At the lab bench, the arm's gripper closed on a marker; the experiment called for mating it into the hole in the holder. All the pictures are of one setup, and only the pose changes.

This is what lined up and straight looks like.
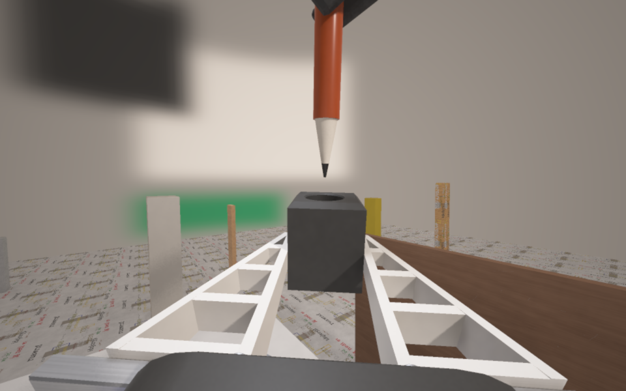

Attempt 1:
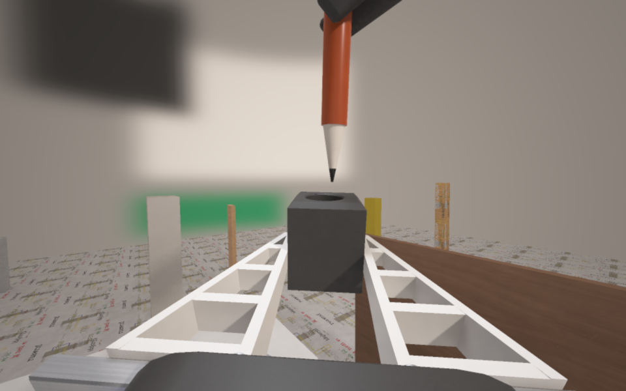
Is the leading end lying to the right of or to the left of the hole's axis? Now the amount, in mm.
Right, 3.6 mm
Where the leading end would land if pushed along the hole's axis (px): [331, 196]
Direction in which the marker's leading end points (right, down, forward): [-0.02, 0.98, 0.17]

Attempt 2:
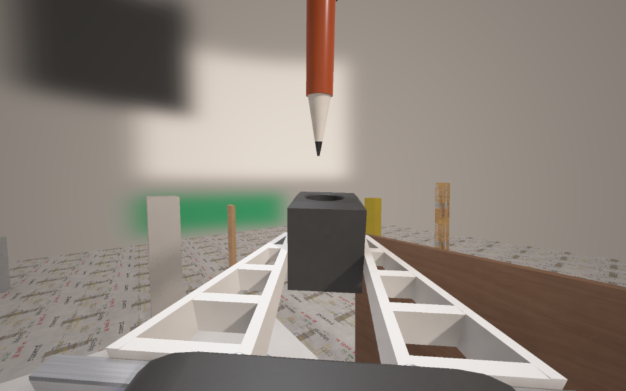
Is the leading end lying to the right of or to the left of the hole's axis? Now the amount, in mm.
Left, 3.3 mm
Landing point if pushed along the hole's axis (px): [317, 196]
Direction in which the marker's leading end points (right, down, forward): [-0.01, 0.98, 0.21]

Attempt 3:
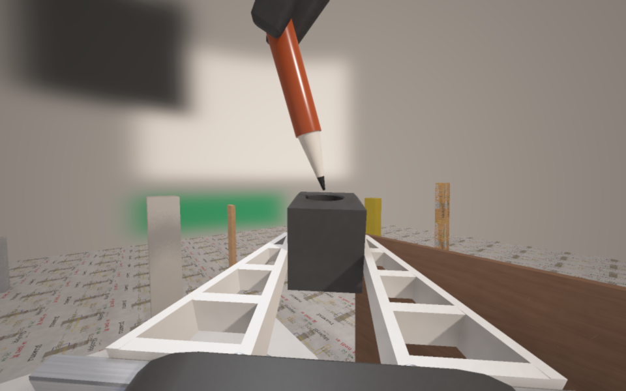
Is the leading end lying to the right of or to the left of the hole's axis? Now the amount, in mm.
Left, 0.2 mm
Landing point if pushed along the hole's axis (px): [323, 198]
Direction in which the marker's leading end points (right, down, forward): [0.27, 0.95, 0.13]

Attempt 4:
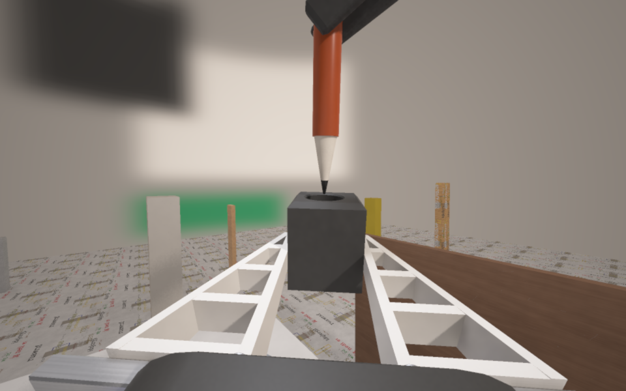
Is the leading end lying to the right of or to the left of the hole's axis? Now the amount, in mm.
Left, 0.1 mm
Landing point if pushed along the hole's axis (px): [324, 197]
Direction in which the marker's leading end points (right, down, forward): [-0.01, 0.98, 0.18]

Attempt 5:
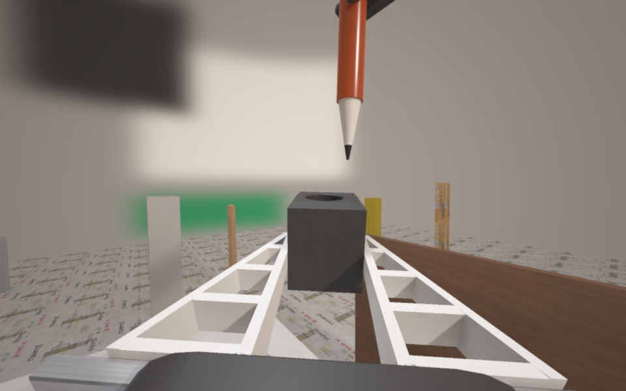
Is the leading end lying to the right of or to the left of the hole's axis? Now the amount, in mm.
Right, 10.5 mm
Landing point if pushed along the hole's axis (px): [346, 197]
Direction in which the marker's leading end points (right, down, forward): [-0.03, 1.00, 0.04]

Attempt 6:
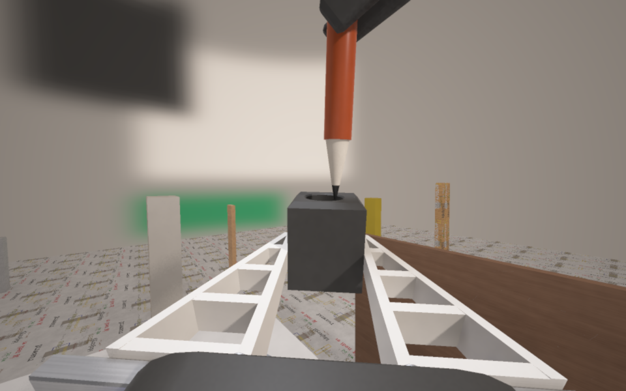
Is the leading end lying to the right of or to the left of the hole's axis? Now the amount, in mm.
Right, 5.2 mm
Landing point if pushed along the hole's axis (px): [335, 199]
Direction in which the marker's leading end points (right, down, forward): [-0.02, 0.98, 0.19]

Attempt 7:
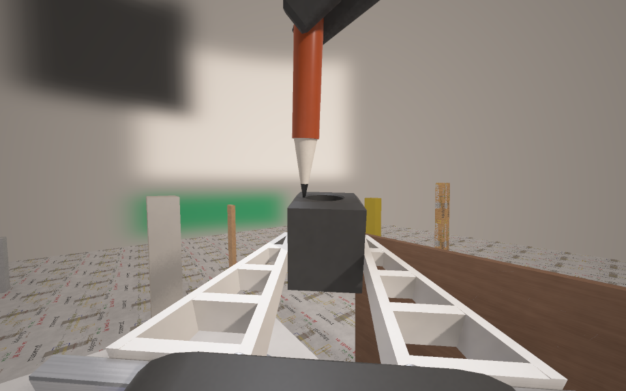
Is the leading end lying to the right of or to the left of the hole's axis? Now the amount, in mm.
Left, 9.7 mm
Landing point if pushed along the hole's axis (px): [304, 198]
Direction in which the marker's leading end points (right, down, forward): [-0.03, 0.98, 0.18]
